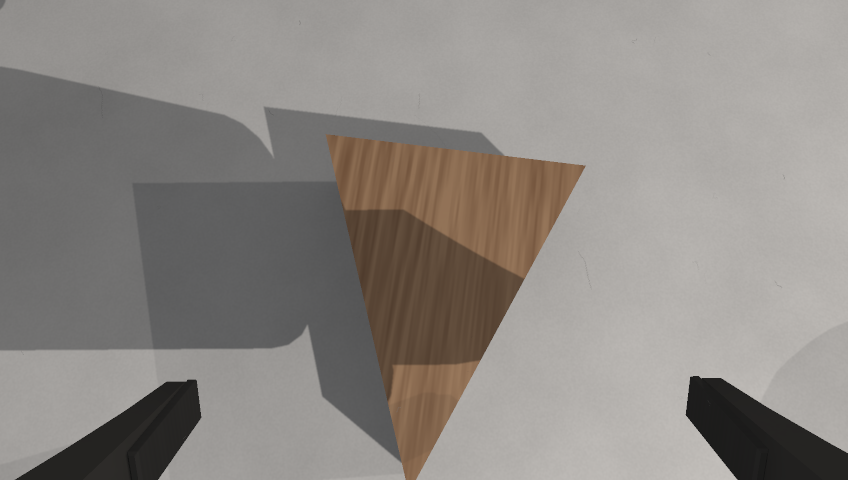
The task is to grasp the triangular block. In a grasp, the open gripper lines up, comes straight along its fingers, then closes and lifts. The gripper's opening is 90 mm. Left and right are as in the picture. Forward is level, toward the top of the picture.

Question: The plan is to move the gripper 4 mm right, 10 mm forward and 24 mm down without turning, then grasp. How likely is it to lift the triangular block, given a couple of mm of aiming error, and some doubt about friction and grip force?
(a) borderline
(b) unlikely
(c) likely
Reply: a
